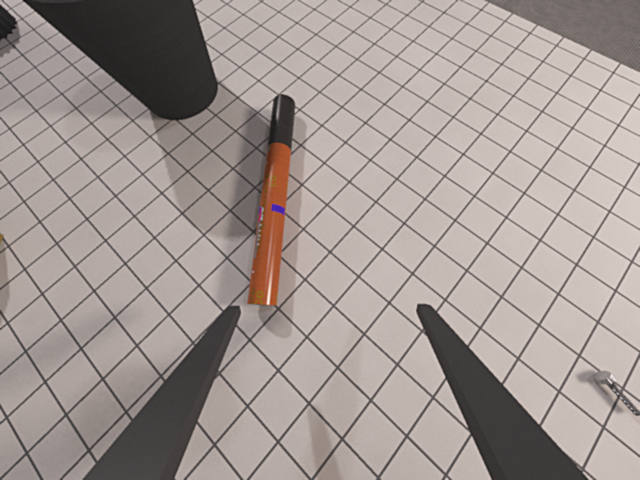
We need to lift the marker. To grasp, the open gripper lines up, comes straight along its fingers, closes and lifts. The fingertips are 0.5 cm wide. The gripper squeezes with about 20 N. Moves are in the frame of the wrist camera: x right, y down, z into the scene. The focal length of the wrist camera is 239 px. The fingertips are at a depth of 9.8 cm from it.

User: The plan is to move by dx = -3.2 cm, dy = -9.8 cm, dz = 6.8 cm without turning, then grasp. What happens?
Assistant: It's held firmly, and lifts cleanly.

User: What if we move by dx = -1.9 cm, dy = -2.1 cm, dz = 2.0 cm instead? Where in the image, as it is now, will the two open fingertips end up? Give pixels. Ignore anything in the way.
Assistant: [215, 254] and [360, 251]

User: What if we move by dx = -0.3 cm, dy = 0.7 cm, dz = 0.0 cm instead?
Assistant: [232, 326] and [408, 325]
